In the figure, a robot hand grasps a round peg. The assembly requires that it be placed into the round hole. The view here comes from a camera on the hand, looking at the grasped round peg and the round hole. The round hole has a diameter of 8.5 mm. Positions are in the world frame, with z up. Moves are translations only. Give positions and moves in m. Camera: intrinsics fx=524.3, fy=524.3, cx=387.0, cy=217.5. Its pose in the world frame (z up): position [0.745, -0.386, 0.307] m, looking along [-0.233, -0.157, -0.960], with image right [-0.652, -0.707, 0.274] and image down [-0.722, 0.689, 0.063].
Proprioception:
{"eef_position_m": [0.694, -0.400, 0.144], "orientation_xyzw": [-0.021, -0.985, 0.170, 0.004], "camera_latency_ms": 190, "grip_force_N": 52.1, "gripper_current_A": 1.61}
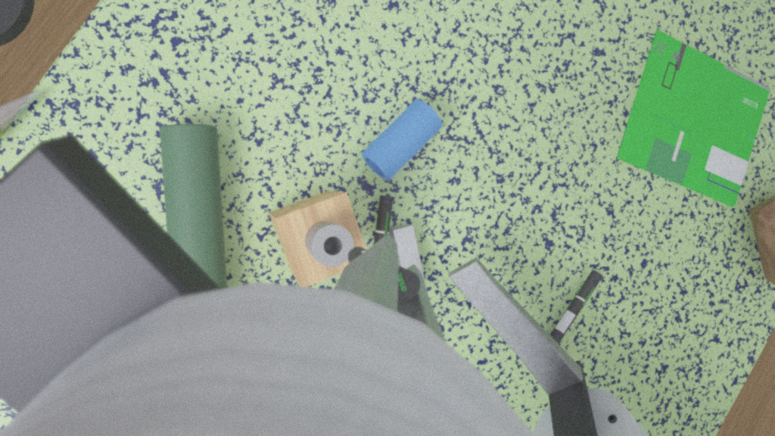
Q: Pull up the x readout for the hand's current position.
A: 0.694 m
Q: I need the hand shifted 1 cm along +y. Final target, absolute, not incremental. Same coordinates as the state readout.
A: [0.694, -0.390, 0.144]
